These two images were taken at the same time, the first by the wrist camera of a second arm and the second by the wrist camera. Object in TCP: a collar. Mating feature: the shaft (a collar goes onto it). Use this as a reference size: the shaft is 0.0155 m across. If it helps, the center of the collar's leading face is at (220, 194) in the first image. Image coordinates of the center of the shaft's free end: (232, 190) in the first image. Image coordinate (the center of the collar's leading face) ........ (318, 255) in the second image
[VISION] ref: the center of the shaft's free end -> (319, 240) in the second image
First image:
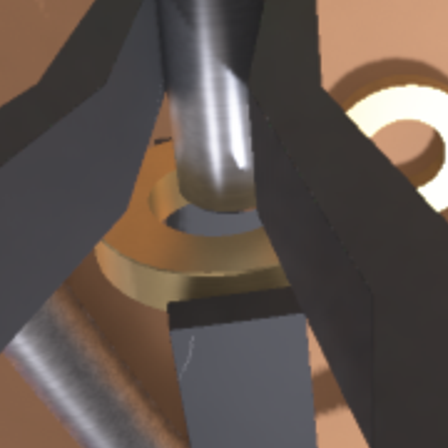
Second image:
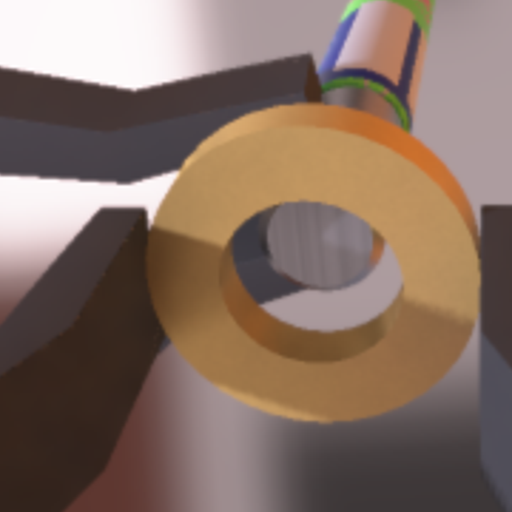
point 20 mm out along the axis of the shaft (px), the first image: (244, 296)
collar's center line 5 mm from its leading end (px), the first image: (223, 223)
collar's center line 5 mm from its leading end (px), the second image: (312, 276)
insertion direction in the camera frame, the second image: [-0.01, -0.46, 0.89]
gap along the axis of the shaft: 0.5 mm
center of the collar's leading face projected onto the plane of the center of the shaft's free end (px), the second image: (319, 253)
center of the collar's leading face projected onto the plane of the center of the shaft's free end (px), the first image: (220, 192)
